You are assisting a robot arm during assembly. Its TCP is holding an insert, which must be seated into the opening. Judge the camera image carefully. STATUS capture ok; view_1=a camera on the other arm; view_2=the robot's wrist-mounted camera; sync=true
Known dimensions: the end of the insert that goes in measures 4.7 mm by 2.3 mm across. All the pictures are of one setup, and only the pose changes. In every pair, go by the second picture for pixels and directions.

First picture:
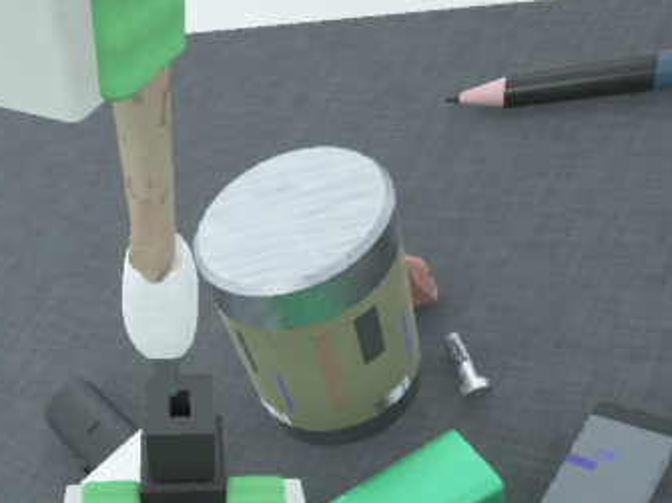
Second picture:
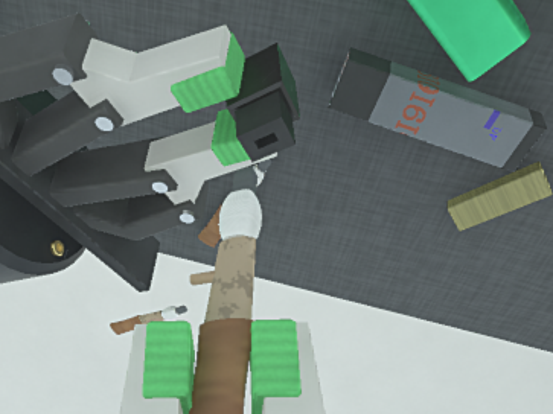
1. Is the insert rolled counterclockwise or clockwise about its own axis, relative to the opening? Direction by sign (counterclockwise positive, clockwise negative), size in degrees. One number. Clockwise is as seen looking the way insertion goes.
-2.4
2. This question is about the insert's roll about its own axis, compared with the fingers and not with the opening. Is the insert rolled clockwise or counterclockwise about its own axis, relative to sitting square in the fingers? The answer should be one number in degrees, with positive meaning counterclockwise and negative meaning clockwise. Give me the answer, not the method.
+24.5

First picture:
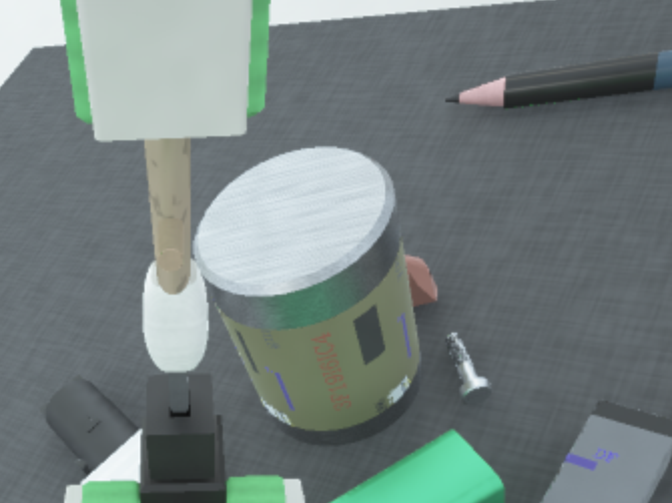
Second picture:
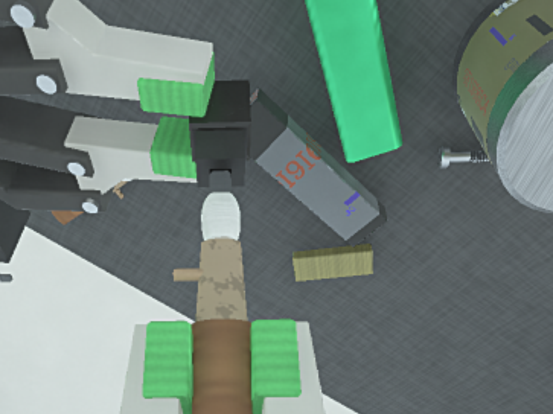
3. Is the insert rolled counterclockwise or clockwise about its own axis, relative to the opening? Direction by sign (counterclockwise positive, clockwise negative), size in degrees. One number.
0.0
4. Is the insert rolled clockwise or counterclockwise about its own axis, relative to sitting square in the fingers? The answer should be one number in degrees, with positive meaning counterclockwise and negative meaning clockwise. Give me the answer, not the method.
0.0
